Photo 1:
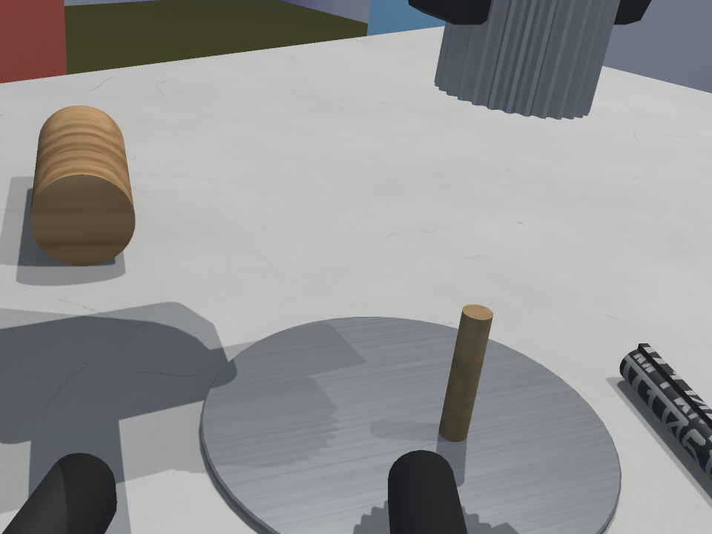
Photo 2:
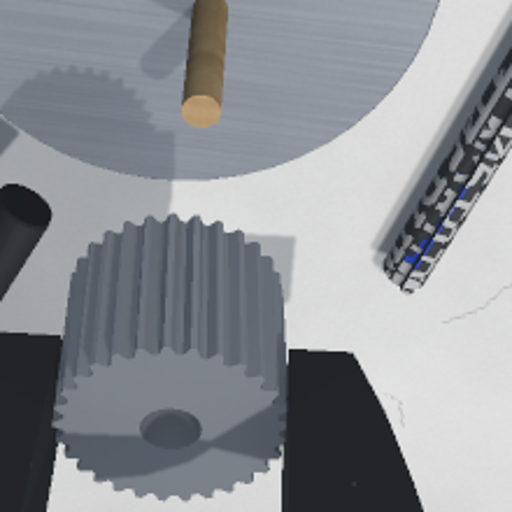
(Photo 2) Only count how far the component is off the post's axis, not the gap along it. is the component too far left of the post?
yes
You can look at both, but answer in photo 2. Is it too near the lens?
Yes
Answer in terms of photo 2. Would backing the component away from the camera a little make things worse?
No
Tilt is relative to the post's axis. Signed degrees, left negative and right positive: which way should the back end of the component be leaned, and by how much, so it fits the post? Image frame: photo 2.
-2.4°
